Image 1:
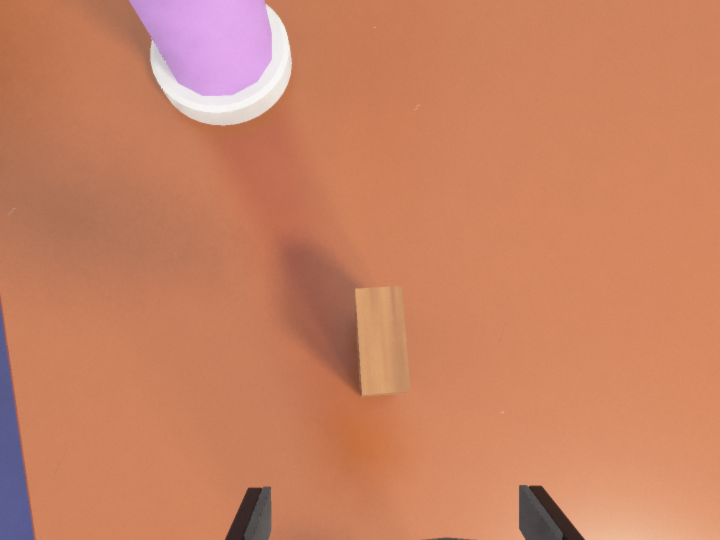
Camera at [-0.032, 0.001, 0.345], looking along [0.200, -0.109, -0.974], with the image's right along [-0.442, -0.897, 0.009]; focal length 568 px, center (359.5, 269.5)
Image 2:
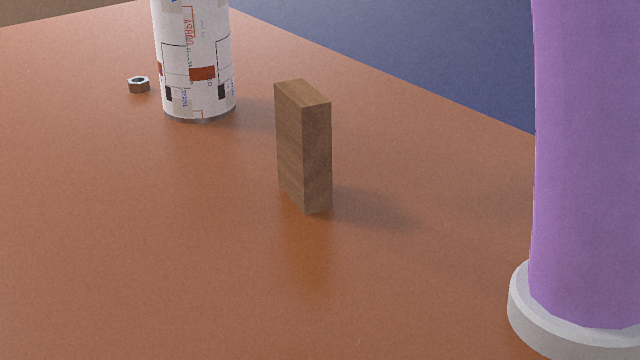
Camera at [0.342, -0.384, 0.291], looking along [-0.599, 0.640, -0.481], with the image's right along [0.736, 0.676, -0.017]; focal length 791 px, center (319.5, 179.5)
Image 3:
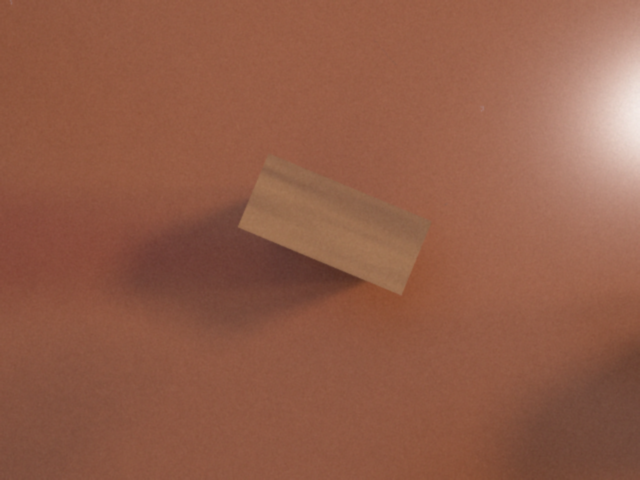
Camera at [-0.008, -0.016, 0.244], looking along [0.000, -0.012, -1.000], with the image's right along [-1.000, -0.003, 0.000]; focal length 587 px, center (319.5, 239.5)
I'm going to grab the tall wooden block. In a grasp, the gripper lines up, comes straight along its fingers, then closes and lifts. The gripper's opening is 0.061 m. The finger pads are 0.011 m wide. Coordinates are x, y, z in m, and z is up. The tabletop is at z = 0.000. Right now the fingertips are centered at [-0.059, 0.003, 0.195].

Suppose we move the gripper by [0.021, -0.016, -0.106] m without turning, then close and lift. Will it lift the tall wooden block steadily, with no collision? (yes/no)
no

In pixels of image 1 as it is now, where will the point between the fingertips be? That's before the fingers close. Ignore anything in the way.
[388, 400]

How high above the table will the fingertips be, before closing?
0.089 m

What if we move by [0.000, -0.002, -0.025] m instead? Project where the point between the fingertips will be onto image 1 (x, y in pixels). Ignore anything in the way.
[394, 489]

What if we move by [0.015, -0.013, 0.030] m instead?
[428, 431]
